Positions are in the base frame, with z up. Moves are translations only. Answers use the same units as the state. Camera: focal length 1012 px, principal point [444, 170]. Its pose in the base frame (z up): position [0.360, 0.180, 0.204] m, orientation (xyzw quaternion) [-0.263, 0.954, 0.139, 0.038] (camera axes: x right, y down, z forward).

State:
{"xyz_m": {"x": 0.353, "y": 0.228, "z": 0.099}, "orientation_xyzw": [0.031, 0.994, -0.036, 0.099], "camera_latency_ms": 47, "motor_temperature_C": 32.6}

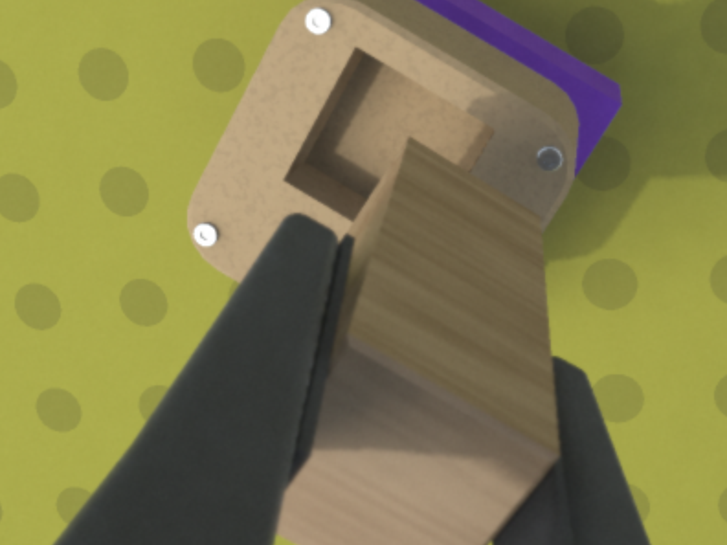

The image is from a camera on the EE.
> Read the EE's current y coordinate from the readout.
0.228
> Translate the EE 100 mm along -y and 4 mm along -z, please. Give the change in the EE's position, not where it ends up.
{"x": 0.000, "y": -0.100, "z": -0.004}
